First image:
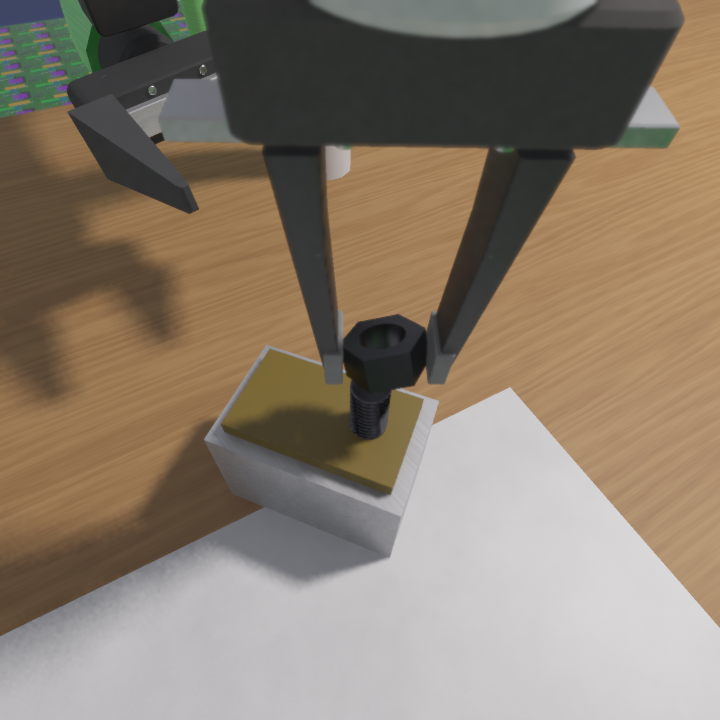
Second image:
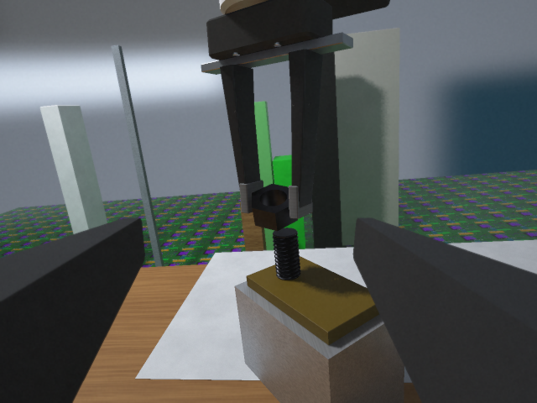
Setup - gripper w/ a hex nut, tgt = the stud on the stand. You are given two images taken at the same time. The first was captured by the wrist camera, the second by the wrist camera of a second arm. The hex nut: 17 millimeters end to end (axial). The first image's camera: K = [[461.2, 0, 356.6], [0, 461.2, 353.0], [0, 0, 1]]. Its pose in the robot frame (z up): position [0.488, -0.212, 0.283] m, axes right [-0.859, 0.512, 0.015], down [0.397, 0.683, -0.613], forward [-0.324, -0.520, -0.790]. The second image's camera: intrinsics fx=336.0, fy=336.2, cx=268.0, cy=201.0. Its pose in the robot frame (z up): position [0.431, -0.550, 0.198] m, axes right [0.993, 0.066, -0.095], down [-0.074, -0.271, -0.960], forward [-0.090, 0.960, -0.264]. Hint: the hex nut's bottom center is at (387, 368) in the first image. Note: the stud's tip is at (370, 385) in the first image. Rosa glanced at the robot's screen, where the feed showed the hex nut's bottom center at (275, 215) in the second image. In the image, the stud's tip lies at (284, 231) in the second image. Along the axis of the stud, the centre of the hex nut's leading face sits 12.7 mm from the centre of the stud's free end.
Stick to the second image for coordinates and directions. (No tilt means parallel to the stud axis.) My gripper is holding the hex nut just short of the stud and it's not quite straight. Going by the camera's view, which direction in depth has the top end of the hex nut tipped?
Toward the camera

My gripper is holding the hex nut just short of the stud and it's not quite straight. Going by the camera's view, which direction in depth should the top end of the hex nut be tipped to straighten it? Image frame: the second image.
Away from the camera

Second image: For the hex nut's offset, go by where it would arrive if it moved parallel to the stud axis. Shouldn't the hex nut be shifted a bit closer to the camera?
Yes

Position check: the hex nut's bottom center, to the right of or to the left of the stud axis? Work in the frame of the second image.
Left

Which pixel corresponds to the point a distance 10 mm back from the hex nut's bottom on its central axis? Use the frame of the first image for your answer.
(384, 349)

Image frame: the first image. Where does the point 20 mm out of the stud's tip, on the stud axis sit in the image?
(372, 359)

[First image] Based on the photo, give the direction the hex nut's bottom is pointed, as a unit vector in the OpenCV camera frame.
[0.18, 0.82, 0.54]

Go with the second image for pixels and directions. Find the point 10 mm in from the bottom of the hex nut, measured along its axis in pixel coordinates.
(274, 205)

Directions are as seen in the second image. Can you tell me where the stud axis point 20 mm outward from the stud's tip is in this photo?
(282, 206)

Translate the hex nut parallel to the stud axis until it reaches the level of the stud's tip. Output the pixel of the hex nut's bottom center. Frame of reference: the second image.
(277, 230)

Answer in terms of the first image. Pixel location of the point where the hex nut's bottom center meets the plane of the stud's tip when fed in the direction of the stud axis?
(385, 384)

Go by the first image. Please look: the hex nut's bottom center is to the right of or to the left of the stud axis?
Right

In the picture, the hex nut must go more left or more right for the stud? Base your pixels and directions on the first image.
More left
